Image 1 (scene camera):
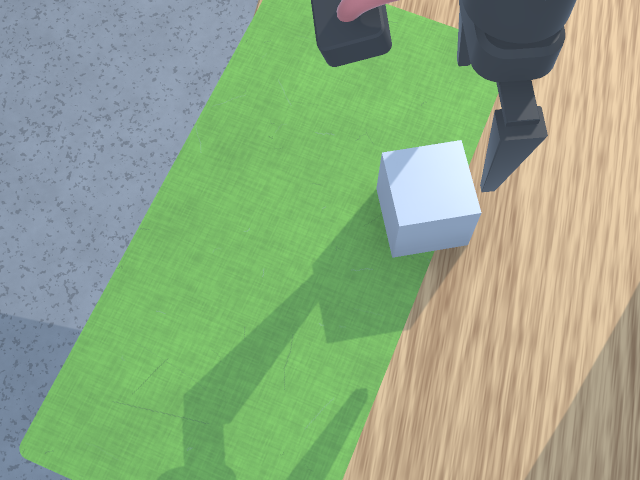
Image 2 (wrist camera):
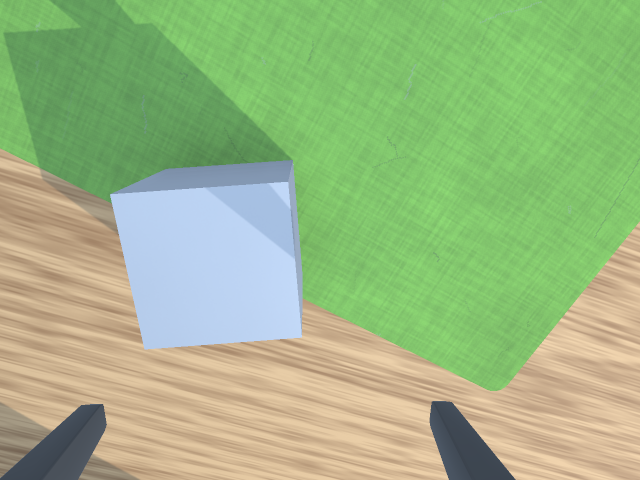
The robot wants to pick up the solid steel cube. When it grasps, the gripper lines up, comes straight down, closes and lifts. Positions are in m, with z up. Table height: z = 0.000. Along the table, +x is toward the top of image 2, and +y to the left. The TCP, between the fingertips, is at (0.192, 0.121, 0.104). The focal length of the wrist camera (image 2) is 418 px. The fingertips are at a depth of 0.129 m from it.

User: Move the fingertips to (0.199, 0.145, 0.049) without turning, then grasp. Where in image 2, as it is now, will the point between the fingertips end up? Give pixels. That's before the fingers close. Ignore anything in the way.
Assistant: (221, 312)

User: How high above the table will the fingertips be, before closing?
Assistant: 0.049 m

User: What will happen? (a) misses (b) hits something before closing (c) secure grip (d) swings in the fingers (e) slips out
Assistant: d
